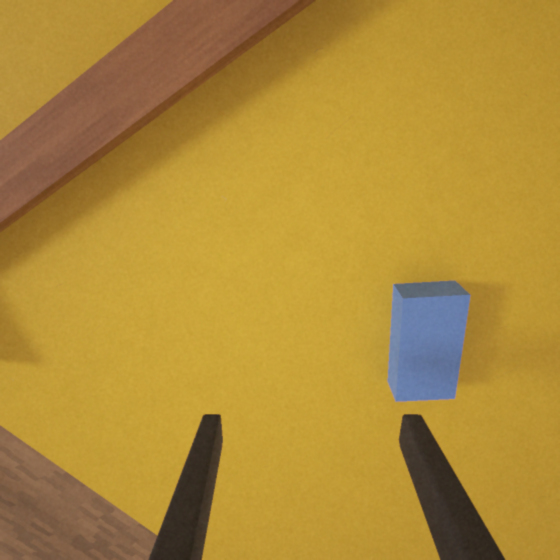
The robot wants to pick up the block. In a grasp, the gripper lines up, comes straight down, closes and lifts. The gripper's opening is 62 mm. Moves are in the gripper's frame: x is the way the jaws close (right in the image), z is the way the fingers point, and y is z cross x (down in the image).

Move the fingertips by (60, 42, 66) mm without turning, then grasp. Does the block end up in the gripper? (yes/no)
no
